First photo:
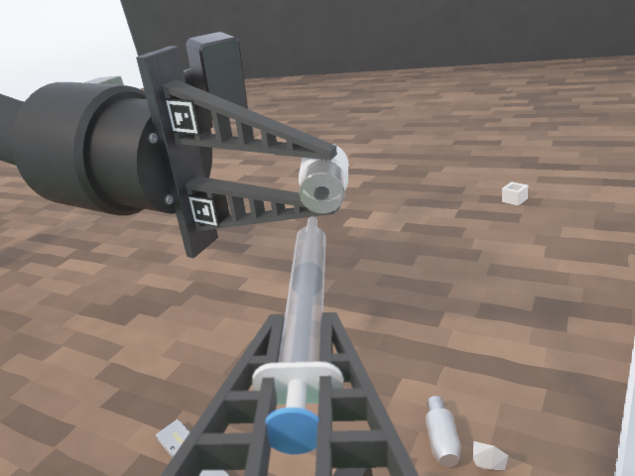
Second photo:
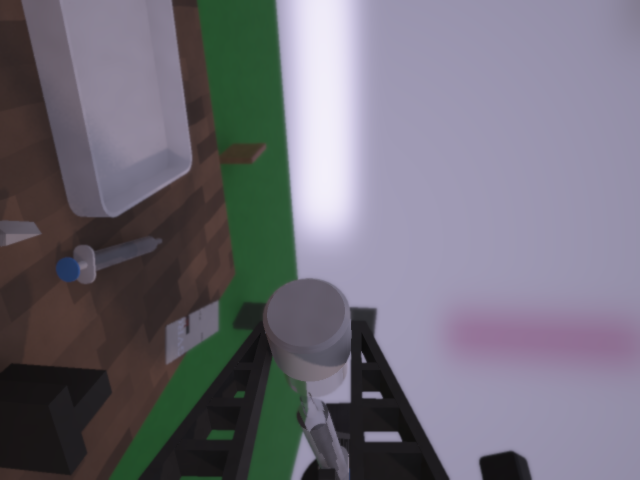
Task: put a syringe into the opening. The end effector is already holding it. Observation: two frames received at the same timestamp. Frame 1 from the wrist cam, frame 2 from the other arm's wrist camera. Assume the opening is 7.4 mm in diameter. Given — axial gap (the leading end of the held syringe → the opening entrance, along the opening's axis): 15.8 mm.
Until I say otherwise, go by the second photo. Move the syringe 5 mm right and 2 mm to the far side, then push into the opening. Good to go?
No. Swing the syringe's tail end 3.7° left, pivoting on its tip. Then make that move, and slide it straight in.
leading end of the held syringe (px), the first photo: (312, 220)
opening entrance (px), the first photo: (321, 193)
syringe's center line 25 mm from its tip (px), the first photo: (310, 250)
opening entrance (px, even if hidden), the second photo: (315, 366)
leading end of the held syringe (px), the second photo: (305, 397)
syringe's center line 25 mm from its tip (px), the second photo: (315, 422)
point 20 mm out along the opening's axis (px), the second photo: (320, 392)
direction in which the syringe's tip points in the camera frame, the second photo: [-0.13, -0.61, -0.78]
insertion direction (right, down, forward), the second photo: [-0.07, -0.63, -0.77]
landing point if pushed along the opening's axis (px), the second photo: (300, 376)
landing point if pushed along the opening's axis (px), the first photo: (315, 203)
